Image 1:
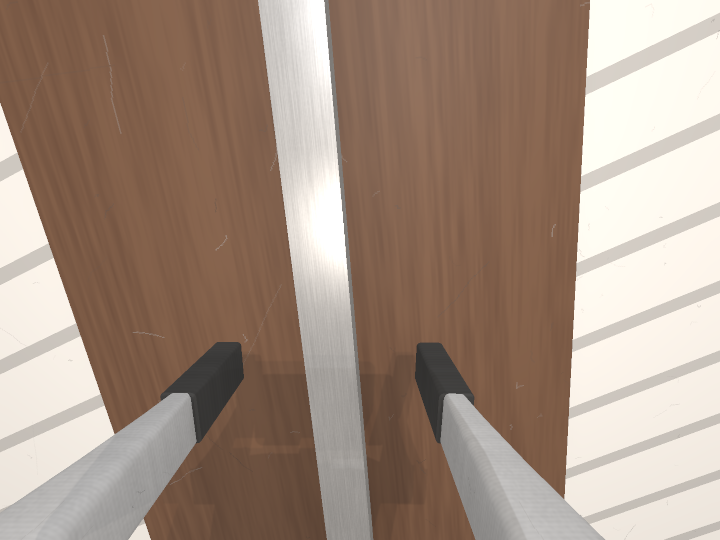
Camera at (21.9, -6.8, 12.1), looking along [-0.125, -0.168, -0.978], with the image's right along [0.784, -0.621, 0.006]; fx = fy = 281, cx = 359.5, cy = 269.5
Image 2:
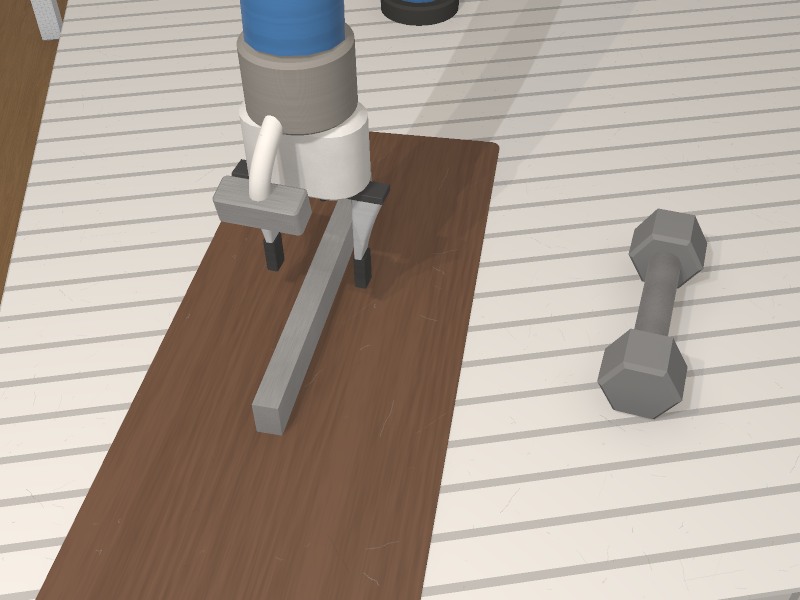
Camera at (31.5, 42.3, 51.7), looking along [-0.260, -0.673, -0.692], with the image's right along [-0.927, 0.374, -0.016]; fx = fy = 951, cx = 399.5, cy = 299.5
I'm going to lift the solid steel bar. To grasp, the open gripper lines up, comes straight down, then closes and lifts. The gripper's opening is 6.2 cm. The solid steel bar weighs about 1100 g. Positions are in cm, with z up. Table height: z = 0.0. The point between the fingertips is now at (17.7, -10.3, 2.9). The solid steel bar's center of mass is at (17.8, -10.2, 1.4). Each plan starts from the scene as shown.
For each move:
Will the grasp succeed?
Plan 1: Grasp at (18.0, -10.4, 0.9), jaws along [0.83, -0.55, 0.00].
Yes.
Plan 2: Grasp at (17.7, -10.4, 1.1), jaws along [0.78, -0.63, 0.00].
Yes.
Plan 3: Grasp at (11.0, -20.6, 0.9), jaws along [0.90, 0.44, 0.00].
No.
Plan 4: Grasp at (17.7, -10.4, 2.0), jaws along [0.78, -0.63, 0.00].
Yes.
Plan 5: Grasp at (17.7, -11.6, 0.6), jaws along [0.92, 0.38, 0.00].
No.
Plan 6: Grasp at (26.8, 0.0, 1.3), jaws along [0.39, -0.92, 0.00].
No.
